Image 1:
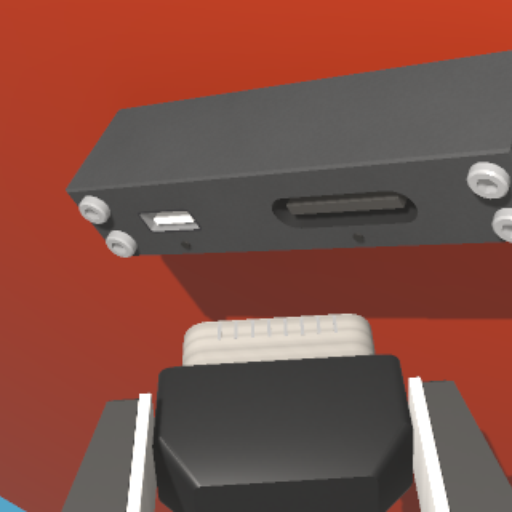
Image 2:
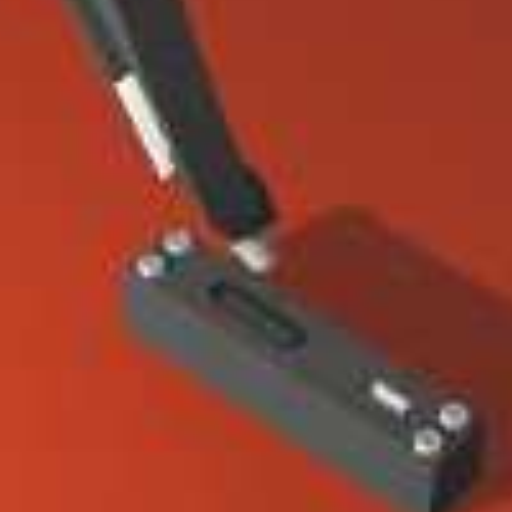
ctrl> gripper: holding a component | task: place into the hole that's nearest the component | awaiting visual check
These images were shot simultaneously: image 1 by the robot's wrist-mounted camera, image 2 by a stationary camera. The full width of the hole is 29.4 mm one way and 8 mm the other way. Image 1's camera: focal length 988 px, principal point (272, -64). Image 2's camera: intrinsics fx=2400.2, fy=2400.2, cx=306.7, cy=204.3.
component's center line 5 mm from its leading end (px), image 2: (243, 228)
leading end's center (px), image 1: (277, 335)

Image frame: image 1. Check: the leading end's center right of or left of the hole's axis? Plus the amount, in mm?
left, 2.1 mm

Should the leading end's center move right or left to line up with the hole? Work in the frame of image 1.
right
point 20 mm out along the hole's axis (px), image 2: (257, 259)
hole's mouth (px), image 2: (258, 314)

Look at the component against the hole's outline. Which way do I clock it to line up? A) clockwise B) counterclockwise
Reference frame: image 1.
B
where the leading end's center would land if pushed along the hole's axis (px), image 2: (251, 321)
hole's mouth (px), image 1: (341, 210)

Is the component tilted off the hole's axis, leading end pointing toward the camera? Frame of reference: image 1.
no

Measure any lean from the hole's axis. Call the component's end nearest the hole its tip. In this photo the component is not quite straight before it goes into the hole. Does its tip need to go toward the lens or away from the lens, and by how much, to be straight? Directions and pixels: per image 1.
Toward the lens, 20°

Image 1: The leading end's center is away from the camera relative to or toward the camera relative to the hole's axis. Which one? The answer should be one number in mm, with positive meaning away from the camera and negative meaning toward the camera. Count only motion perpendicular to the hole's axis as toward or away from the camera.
-1.9
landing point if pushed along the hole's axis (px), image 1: (333, 199)
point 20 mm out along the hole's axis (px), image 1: (303, 307)
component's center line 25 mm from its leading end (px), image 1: (285, 480)
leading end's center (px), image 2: (251, 245)
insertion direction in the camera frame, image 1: [0.36, -0.57, 0.74]
